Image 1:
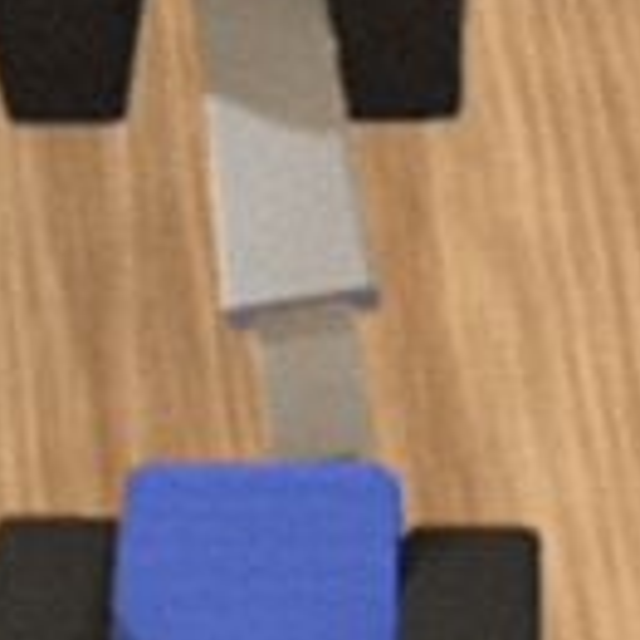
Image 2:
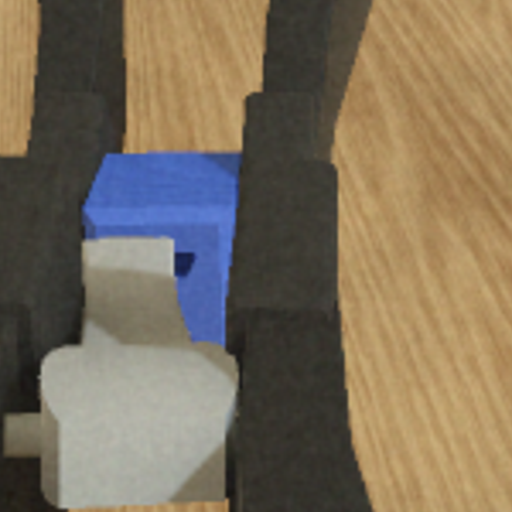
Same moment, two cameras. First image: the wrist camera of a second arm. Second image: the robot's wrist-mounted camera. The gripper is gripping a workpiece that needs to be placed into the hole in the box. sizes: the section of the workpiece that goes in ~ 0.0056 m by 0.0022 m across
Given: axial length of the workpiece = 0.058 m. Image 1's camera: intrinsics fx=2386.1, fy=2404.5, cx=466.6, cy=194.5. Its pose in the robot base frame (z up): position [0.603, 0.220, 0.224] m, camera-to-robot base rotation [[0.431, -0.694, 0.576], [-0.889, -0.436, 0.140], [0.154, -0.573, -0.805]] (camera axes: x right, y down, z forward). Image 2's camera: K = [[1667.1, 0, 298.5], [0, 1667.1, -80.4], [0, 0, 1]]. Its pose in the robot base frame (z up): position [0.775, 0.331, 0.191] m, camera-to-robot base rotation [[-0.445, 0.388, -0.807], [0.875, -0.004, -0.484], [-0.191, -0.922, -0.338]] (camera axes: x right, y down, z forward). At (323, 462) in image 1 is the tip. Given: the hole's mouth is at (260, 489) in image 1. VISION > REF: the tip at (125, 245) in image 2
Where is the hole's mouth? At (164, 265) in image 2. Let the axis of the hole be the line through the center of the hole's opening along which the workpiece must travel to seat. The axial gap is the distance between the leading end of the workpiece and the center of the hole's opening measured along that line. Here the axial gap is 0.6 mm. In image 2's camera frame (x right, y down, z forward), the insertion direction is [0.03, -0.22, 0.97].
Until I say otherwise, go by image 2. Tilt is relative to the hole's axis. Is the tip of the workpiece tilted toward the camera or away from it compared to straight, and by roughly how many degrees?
Away from the camera, 12.8°
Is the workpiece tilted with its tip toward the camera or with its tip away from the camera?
It's tilted 12.8° with its tip away from the camera.
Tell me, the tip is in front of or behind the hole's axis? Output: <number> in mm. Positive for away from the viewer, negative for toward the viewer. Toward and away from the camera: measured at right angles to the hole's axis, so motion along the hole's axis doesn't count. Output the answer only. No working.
-1.3
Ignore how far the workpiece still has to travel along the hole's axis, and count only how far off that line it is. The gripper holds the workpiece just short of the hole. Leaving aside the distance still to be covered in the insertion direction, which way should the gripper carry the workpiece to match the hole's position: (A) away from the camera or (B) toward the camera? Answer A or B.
A
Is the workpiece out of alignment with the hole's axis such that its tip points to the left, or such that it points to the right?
Left
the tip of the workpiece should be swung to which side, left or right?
right
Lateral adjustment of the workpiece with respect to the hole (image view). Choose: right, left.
Right
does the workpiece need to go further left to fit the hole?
no
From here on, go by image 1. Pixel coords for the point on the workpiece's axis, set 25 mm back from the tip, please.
(266, 33)
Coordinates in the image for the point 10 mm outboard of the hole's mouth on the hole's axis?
(270, 323)
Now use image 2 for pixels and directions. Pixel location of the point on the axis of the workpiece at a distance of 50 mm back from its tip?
(139, 420)
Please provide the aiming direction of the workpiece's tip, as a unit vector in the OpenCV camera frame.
[-0.12, -0.04, 0.99]
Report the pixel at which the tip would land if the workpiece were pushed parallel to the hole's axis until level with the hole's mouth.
(126, 242)
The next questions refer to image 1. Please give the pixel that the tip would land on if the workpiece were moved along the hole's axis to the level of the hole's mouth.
(322, 473)
